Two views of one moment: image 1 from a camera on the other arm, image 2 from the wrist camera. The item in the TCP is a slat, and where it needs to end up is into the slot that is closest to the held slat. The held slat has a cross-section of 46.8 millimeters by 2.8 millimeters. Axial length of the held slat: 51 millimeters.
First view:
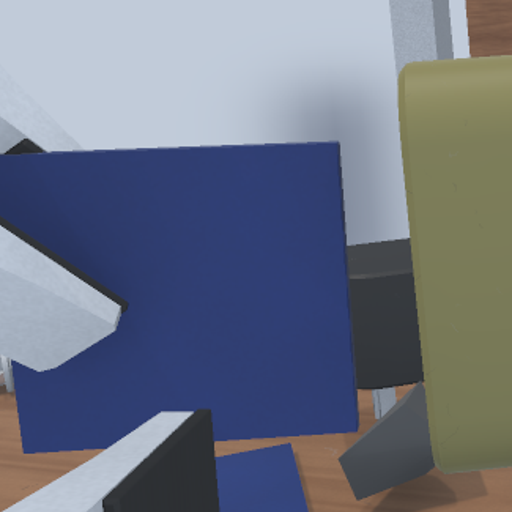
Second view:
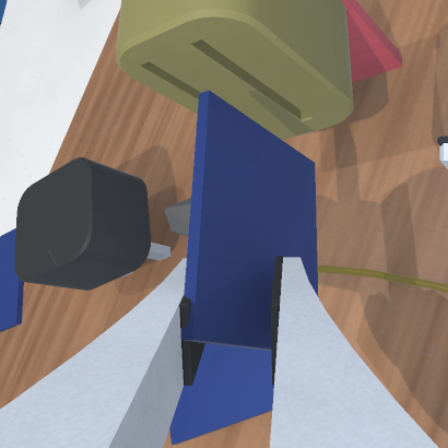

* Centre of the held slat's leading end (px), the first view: (349, 289)
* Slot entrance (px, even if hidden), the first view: (420, 264)
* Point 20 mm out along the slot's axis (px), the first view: (292, 275)
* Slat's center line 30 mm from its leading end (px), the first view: (152, 299)
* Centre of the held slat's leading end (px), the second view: (264, 131)
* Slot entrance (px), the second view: (258, 86)
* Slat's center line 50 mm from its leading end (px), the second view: (260, 342)
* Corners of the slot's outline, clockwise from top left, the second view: (190, 45), (201, 41), (310, 118), (301, 121)
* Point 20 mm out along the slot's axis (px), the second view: (258, 159)
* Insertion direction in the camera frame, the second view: [-0.03, -0.92, 0.38]
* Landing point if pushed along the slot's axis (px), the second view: (264, 91)
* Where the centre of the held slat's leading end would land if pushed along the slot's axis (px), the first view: (422, 282)
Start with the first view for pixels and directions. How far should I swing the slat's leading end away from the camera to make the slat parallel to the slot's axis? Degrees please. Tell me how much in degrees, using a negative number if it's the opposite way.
-1
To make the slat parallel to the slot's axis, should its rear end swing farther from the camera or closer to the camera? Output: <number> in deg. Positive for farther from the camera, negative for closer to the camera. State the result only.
1
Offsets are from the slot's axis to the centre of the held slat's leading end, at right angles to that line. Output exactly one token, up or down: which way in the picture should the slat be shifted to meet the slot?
up
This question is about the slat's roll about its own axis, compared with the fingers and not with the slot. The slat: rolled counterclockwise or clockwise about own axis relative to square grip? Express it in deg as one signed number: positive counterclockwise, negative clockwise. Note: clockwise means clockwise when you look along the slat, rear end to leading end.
31
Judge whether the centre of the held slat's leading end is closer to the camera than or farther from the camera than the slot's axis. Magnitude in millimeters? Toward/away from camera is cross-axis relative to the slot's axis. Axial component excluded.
Farther, 0.8 mm
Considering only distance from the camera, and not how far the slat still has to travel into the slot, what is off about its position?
It is too far from the camera
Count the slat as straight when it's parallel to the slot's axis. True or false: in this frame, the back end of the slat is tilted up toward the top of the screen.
True
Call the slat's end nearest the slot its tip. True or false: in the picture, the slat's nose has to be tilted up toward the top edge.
True
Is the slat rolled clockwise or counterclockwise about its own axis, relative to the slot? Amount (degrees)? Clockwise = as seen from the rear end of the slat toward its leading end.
Clockwise, 1°
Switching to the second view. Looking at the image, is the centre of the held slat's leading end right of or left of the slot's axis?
Right
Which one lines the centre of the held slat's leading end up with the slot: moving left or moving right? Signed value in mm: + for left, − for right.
1.6
